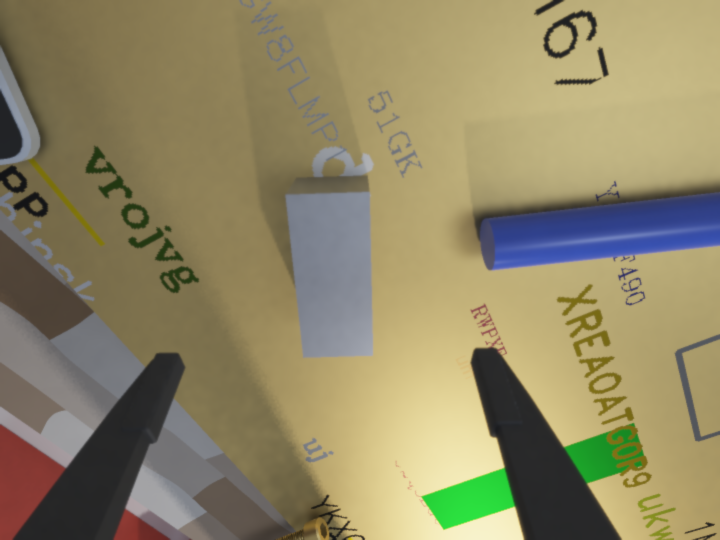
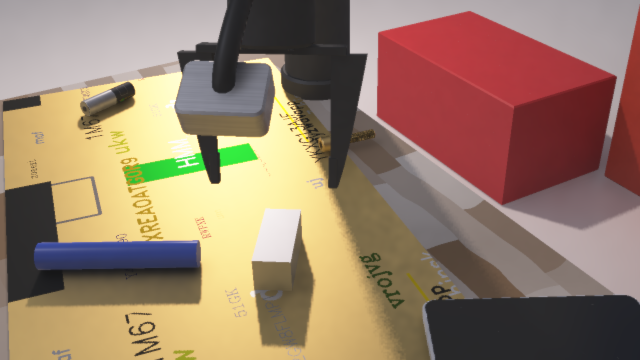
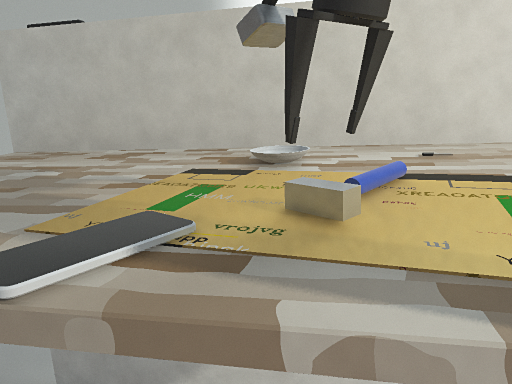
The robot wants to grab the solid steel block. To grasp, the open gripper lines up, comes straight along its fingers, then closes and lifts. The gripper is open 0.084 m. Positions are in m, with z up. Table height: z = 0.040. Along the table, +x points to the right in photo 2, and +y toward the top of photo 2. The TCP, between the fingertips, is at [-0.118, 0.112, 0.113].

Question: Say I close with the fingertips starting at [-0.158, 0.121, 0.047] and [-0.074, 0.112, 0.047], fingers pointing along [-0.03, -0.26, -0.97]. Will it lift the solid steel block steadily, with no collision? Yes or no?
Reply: Yes
